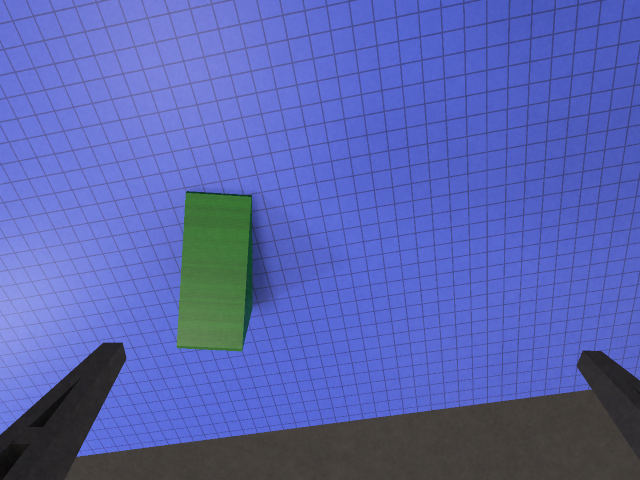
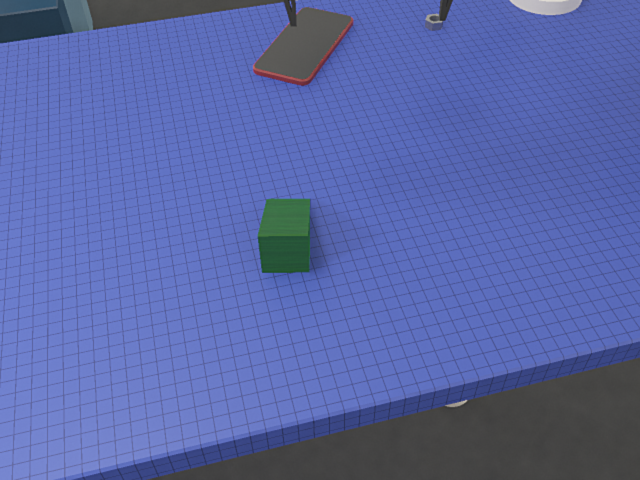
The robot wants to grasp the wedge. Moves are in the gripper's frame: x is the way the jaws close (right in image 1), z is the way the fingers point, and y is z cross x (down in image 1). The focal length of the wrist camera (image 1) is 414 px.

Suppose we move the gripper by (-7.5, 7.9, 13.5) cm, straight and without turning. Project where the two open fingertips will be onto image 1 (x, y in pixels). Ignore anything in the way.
(118, 293) and (294, 297)

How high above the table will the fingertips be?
2.7 cm

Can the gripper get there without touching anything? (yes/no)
yes

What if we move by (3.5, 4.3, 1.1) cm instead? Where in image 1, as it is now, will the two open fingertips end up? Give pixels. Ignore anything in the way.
(280, 436) and (626, 441)
